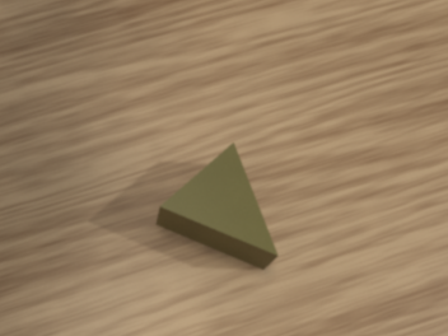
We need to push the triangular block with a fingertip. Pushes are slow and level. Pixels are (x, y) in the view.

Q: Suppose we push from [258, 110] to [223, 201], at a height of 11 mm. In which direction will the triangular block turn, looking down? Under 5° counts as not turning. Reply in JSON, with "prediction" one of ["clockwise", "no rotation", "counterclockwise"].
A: {"prediction": "counterclockwise"}
